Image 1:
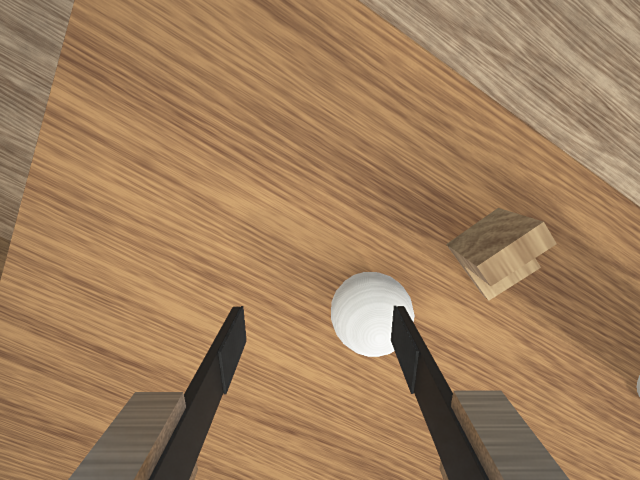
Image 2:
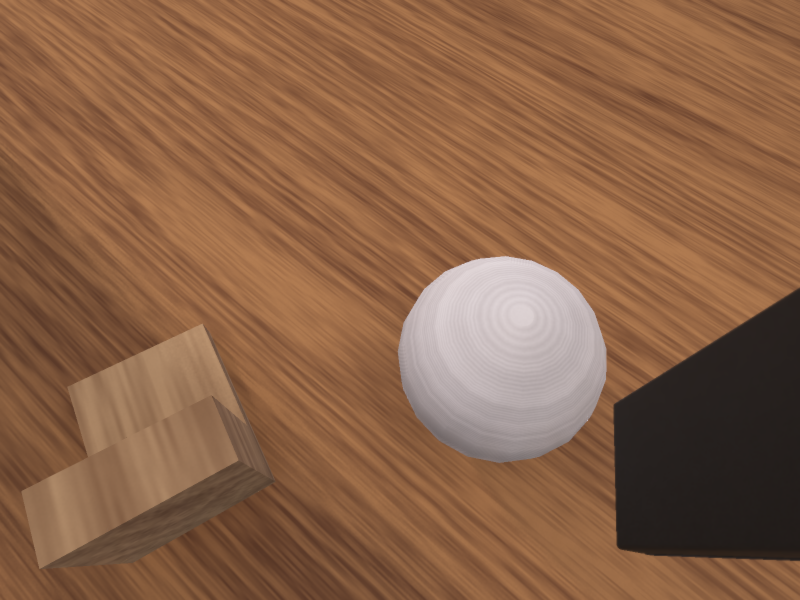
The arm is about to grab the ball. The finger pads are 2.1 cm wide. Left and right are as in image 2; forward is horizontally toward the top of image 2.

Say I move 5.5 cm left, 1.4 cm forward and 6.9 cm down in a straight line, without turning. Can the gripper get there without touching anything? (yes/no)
yes
